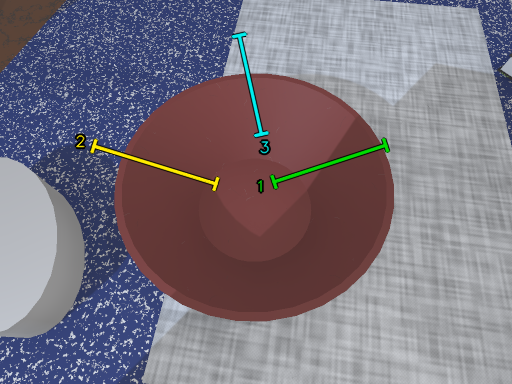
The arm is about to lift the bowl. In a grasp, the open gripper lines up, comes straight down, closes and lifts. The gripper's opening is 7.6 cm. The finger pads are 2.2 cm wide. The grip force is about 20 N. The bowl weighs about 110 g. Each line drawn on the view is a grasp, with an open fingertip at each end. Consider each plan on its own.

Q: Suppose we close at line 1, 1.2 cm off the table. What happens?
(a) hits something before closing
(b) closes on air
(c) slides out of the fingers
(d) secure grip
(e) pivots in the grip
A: e

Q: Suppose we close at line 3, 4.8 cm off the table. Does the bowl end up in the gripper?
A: No.
